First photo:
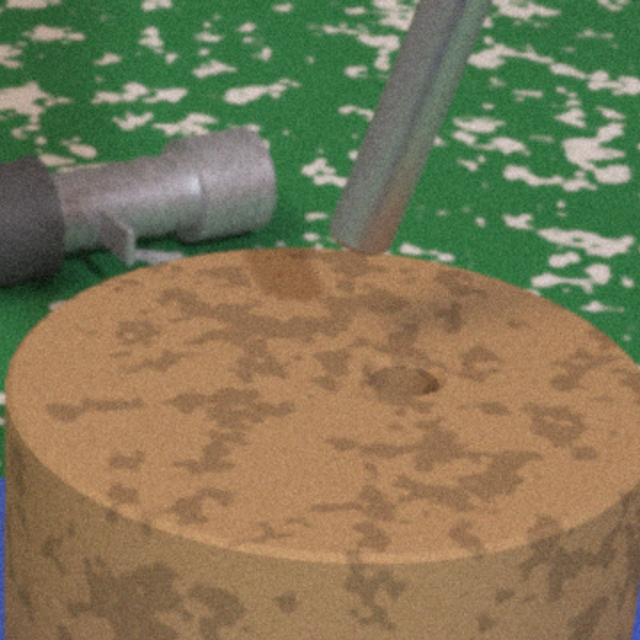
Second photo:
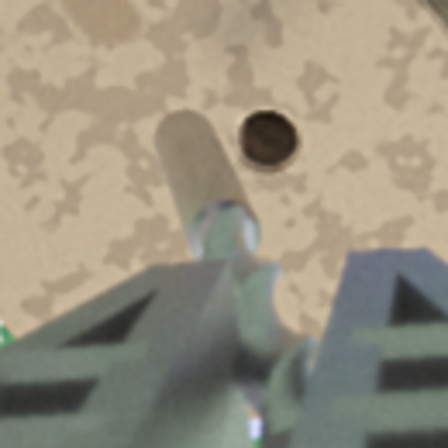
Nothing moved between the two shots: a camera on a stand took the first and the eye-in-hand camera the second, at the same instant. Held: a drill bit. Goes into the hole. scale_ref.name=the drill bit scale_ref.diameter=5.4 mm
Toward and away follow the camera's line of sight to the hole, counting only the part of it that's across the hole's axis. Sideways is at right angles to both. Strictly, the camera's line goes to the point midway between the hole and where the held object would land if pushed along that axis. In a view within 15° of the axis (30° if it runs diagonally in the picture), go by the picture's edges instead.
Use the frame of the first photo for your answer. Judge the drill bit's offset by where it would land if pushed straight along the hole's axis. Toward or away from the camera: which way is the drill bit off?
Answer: Away from the camera
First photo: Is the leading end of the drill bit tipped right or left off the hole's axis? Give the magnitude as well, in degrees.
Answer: Left, 17°
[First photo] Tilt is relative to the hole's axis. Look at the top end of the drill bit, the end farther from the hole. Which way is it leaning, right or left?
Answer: Right
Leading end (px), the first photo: (356, 242)
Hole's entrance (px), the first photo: (404, 376)
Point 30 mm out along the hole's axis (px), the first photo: (435, 31)
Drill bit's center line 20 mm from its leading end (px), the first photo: (446, 24)
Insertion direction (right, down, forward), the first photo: [-0.03, 0.87, 0.49]
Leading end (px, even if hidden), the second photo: (184, 137)
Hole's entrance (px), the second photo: (266, 140)
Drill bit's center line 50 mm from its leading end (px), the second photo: (269, 342)
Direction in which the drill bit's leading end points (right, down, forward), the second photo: [-0.30, -0.20, 0.93]
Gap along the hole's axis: 9.3 mm
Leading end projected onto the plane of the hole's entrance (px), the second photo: (200, 101)
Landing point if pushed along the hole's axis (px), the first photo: (349, 342)
